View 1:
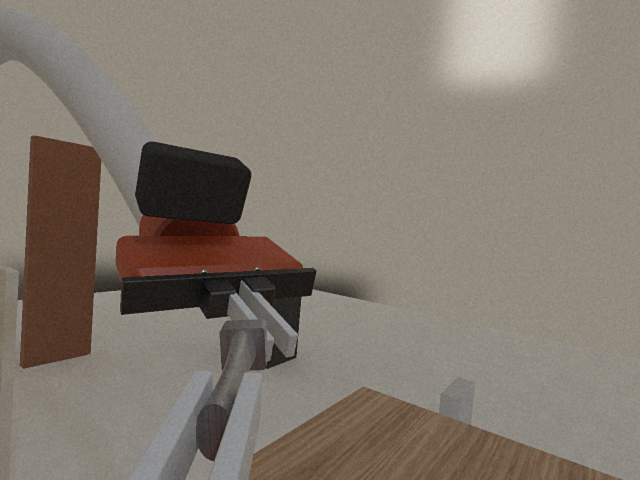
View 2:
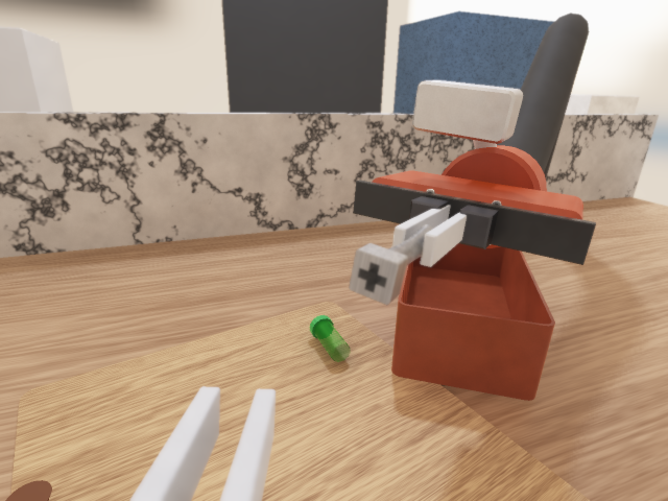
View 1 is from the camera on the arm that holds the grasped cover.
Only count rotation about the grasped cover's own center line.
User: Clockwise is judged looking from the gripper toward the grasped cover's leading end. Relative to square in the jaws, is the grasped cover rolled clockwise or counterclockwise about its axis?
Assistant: Counterclockwise

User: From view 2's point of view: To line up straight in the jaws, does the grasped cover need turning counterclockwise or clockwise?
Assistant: Counterclockwise

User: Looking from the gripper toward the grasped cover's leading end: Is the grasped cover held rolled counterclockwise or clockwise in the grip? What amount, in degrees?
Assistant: 5° counterclockwise
